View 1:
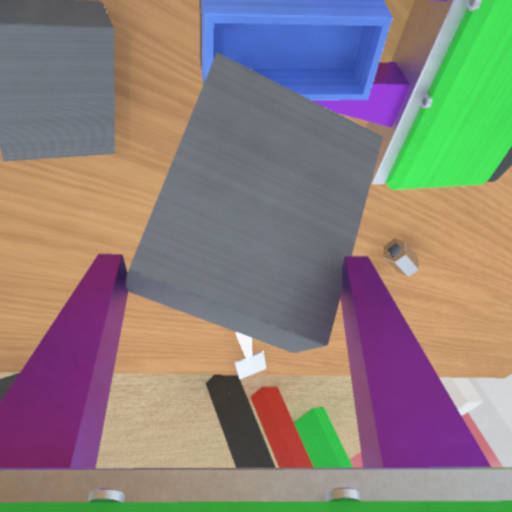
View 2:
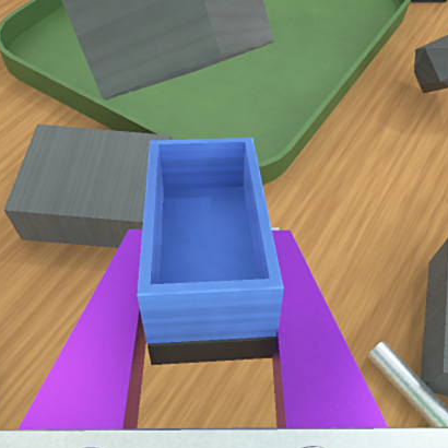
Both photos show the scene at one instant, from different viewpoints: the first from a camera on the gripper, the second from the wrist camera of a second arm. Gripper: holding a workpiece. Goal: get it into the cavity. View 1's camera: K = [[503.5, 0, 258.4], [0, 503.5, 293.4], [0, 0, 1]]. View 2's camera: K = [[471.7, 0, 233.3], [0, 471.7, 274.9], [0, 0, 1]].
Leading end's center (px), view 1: (288, 116)
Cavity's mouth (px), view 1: (294, 61)
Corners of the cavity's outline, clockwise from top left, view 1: (213, 23), (383, 26), (363, 94), (212, 94)
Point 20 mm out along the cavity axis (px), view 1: (307, 103)
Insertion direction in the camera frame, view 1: [-0.13, -0.83, 0.55]
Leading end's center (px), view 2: (204, 66)
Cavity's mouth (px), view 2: (205, 201)
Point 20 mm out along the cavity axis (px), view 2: (202, 116)
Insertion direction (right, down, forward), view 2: [-0.01, 0.69, 0.72]
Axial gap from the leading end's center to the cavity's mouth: 27 mm
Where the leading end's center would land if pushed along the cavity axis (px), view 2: (208, 183)
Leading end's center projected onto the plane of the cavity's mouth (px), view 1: (273, 58)
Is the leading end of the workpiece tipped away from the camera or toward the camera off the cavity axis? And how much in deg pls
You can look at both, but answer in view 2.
23.4° toward
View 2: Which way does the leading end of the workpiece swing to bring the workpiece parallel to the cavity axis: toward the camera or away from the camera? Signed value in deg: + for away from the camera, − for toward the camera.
23.4
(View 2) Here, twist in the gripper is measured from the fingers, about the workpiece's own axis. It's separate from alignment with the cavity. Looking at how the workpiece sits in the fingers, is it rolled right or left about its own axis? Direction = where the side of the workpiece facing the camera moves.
Left
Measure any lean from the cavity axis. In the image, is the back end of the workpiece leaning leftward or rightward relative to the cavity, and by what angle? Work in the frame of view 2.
Leftward, 17.8°
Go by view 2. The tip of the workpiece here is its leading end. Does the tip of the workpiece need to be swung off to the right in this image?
No.
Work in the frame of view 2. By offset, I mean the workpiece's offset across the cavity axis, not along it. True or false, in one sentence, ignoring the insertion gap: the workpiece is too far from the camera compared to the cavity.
True, it is too far from the camera.
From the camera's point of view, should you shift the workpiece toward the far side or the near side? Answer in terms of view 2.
The near side
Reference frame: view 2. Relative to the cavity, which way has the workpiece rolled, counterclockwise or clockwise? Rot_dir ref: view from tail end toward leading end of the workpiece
Clockwise
